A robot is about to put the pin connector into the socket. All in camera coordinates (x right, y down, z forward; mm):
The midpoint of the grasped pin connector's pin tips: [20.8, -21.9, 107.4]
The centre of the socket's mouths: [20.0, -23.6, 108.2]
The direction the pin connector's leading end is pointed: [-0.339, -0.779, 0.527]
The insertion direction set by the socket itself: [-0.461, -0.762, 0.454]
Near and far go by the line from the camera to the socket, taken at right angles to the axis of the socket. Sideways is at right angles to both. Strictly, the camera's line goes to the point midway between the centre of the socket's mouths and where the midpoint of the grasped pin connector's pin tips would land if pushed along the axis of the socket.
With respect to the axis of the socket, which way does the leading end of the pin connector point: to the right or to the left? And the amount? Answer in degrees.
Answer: 4.7° right

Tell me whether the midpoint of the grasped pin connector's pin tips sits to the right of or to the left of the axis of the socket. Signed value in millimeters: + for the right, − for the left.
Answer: -0.3

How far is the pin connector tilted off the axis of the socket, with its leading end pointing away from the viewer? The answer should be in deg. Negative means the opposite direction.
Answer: 6.8
